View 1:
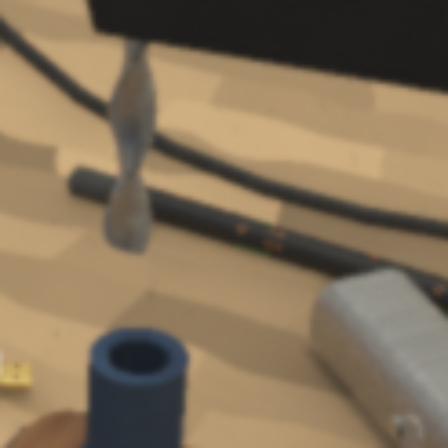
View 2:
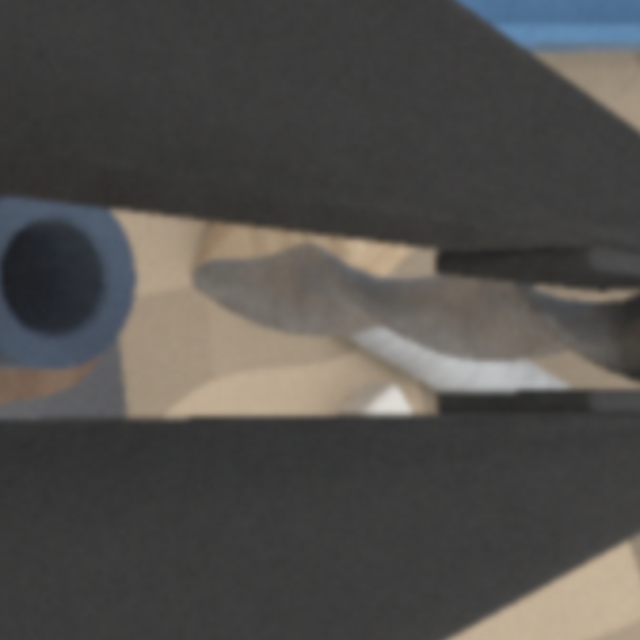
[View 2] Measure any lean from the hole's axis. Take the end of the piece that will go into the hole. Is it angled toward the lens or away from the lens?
Toward the lens
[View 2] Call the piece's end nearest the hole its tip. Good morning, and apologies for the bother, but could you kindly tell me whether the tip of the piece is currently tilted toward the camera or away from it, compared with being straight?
Toward
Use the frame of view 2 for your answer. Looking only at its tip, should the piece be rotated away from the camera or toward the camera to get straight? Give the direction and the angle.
Away from the camera, 3°
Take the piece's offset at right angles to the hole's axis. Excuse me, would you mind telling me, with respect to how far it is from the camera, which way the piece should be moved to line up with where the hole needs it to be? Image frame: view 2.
Nearer the camera
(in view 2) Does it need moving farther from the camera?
No.
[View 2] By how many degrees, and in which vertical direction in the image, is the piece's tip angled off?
5° up
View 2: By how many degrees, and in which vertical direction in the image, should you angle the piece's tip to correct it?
5° down
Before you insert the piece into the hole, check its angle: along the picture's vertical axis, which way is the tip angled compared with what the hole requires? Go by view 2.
Up
